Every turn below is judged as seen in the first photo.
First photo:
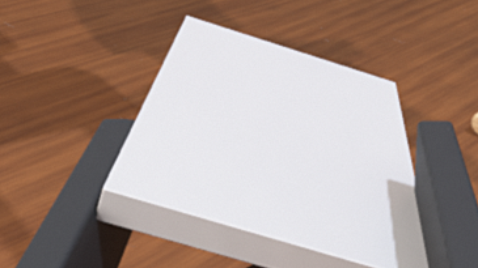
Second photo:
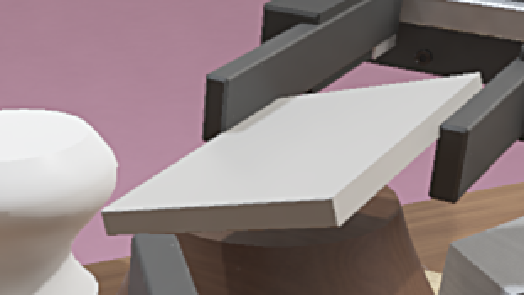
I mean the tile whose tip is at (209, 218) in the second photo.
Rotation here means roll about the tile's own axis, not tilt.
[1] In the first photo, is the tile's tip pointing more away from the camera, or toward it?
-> away
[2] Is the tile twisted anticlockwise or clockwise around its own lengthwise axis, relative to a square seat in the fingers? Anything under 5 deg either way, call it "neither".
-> clockwise
